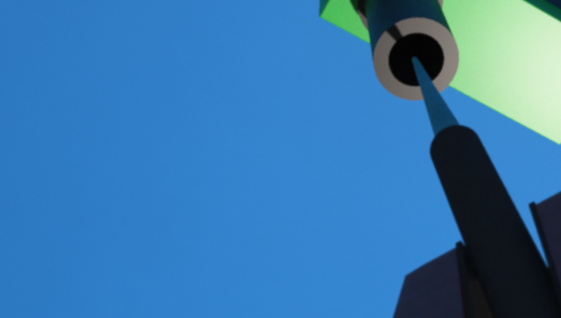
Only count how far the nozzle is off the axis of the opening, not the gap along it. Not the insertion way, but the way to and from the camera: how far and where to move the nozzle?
1.0 mm farther from the camera
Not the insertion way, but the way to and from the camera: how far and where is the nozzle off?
1.0 mm too close to the camera
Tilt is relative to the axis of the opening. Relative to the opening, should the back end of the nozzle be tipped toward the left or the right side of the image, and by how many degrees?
Toward the left side, 3 degrees
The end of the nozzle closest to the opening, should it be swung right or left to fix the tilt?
It should be swung right.
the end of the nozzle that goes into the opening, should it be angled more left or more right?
right
